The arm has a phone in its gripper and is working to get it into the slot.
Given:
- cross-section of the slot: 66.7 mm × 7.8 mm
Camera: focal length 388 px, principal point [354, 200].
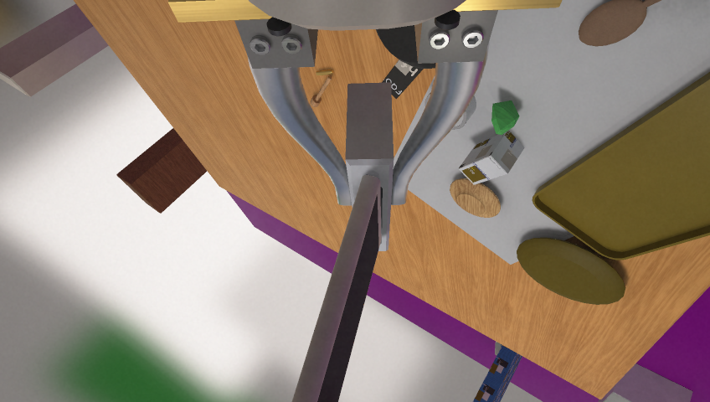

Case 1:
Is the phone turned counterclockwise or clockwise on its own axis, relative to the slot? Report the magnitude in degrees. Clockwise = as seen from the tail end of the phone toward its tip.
Counterclockwise, 0.6°

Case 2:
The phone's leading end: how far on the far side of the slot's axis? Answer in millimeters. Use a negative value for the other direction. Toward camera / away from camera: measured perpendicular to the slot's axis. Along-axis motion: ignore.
-9.9

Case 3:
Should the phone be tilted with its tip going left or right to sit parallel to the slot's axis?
Left

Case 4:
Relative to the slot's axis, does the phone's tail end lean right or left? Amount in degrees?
Left, 14.8°

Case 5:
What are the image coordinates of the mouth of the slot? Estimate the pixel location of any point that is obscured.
[373, 219]

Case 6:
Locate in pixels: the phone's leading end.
[373, 213]

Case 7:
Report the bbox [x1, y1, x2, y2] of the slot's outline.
[363, 185, 382, 244]

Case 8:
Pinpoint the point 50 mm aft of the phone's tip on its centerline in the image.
[341, 324]

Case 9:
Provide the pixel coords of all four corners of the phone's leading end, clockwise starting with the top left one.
[361, 173], [380, 177], [381, 241], [368, 238]

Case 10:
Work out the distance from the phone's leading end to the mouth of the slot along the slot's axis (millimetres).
1.1 mm

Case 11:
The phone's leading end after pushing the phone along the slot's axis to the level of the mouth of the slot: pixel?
[373, 210]

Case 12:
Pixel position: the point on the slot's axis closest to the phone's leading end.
[373, 222]
